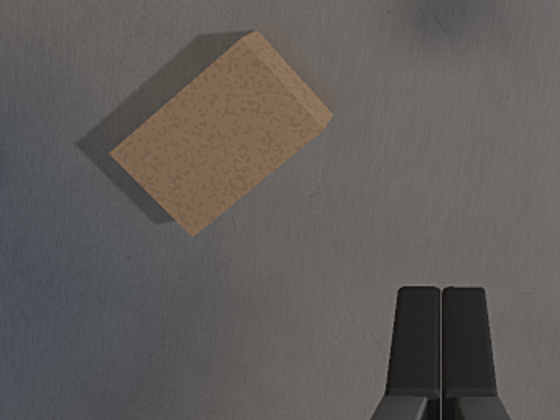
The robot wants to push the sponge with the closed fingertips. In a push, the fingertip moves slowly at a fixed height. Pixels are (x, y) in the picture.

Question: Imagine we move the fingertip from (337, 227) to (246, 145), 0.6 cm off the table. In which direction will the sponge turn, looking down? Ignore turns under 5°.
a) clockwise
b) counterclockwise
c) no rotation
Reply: c
